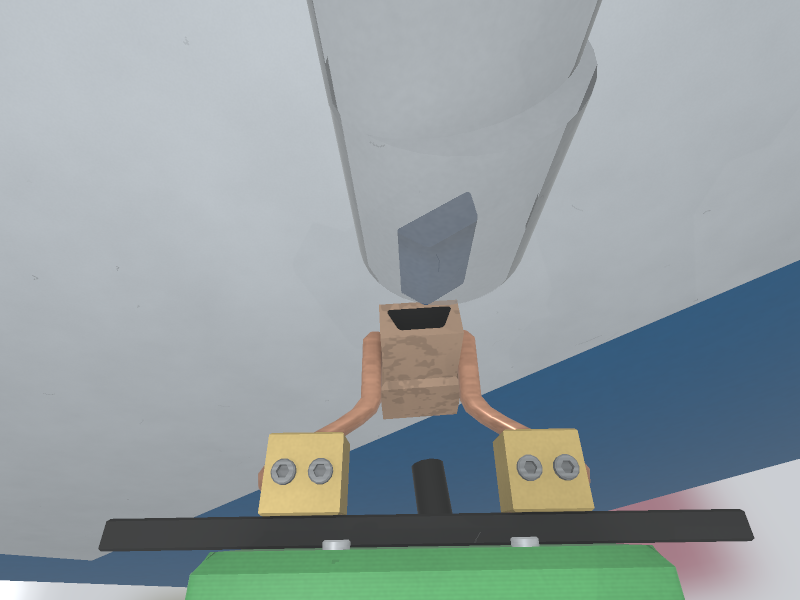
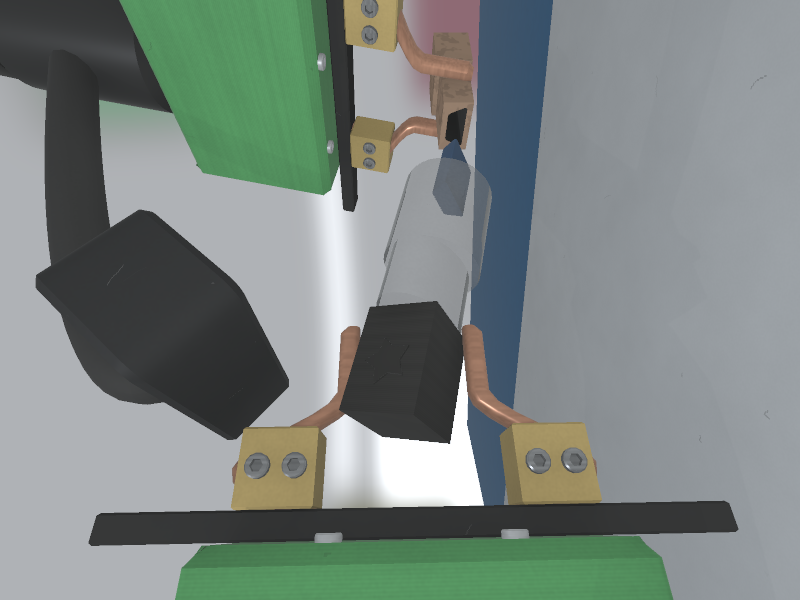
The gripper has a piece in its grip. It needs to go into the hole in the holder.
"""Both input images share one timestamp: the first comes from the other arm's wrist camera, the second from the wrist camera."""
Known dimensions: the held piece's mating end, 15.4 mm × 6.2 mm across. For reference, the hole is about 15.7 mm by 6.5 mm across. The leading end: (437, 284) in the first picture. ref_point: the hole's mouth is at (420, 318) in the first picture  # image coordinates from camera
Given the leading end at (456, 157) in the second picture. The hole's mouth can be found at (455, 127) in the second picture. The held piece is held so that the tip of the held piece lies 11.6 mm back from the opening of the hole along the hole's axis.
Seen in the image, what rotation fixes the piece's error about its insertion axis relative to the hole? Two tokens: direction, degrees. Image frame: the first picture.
clockwise 28.8

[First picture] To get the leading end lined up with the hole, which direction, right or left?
Left

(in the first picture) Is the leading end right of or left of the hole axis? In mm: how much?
3.5 mm right

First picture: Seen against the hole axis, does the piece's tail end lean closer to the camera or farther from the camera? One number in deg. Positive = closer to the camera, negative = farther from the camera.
13.5

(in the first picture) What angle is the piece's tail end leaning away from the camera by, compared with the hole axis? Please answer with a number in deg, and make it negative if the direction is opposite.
-13.5

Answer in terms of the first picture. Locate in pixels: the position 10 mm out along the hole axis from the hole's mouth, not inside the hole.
(420, 290)

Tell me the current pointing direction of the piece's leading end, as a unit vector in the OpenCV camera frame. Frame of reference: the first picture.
[0.03, 0.45, 0.89]

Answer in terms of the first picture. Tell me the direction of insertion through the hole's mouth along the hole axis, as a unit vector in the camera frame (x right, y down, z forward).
[0.02, 0.64, 0.77]

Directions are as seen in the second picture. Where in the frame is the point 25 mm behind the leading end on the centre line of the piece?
(444, 208)

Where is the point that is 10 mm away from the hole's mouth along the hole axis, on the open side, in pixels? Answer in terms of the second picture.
(457, 146)

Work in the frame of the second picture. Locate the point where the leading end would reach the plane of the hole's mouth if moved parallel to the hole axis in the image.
(453, 135)

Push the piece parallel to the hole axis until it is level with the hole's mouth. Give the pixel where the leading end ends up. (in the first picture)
(434, 317)
